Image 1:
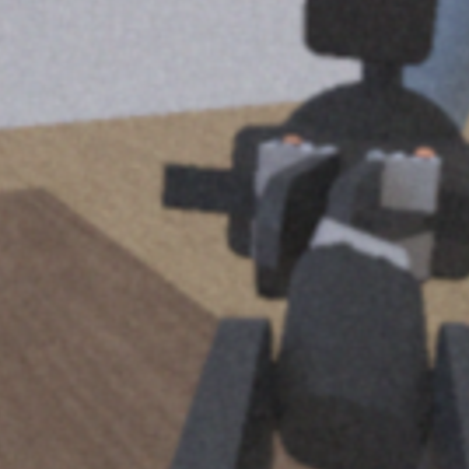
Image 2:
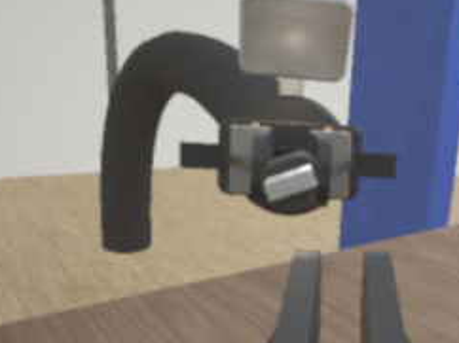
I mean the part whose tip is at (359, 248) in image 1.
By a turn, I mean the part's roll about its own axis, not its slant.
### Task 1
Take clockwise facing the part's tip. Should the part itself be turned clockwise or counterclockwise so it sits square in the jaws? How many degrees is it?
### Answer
21° clockwise
